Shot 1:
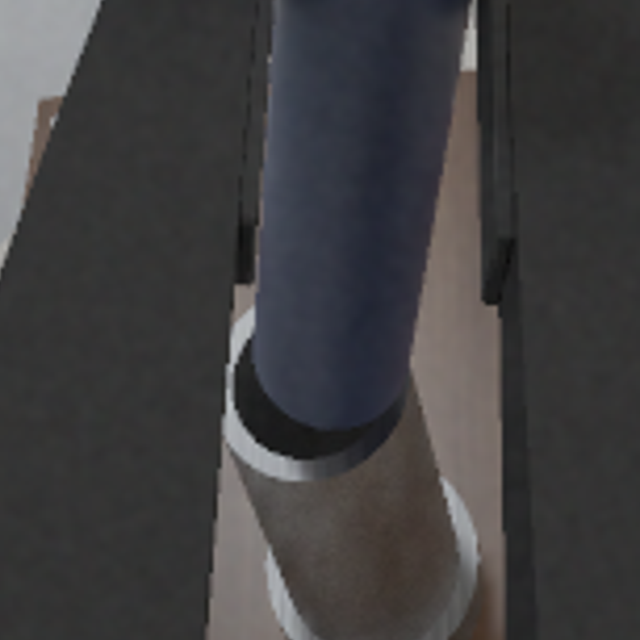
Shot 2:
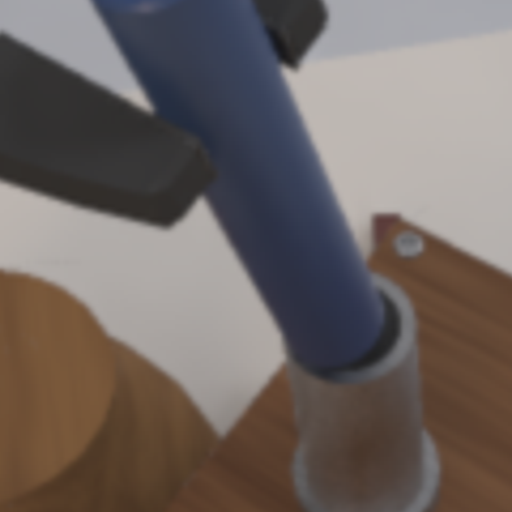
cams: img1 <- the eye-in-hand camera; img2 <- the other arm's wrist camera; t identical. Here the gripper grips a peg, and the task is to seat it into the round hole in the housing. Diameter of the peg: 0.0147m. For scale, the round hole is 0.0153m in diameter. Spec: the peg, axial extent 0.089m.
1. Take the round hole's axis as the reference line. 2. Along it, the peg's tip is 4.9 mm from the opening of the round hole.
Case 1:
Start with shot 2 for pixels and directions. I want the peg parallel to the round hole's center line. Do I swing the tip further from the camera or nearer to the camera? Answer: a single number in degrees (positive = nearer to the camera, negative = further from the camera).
9
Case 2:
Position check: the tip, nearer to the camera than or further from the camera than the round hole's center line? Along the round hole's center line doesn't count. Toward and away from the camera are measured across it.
Nearer
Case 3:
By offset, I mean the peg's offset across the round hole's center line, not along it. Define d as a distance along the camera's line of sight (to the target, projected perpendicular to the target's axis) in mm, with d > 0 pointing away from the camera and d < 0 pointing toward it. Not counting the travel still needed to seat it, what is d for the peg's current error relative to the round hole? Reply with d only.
-2.0
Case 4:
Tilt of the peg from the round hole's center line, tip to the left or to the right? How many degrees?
Right, 8 degrees
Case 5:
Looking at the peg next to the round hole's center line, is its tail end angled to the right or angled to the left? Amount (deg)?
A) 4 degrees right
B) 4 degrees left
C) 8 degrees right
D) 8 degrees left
D
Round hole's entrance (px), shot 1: [310, 378]
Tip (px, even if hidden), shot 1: [330, 354]
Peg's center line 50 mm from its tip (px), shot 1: [367, 39]
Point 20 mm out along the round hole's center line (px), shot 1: [273, 269]
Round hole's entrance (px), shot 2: [347, 324]
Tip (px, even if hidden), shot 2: [332, 318]
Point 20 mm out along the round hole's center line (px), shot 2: [337, 240]
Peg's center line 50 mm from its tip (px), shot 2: [244, 142]
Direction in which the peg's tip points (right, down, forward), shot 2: [0.26, 0.58, 0.77]
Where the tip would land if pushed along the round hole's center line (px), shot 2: [335, 338]
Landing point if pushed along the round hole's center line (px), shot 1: [339, 379]
